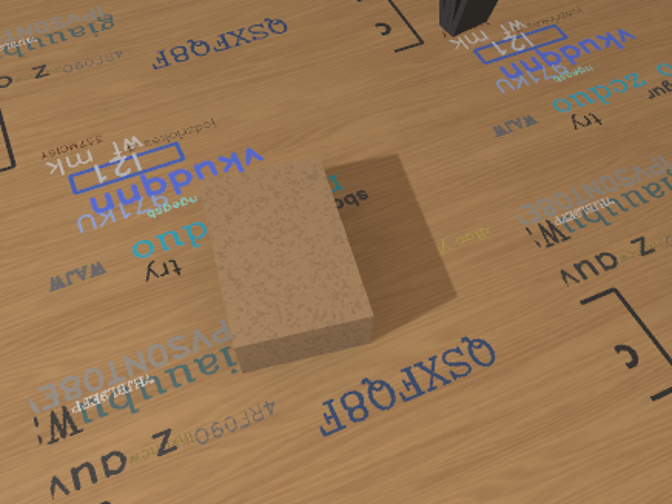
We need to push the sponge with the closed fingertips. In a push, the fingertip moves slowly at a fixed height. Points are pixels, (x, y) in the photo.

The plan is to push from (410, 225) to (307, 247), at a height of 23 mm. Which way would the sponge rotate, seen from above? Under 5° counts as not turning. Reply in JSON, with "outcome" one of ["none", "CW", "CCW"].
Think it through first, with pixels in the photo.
In the photo, it goes mostly left.
The center of mass is at (282, 260). Projected to the push's height, it's at (281, 252).
The push's line passes through the center of mass.
Pushing left, through the center of mass, slides it with almost no turn.
Answer: {"outcome": "none"}
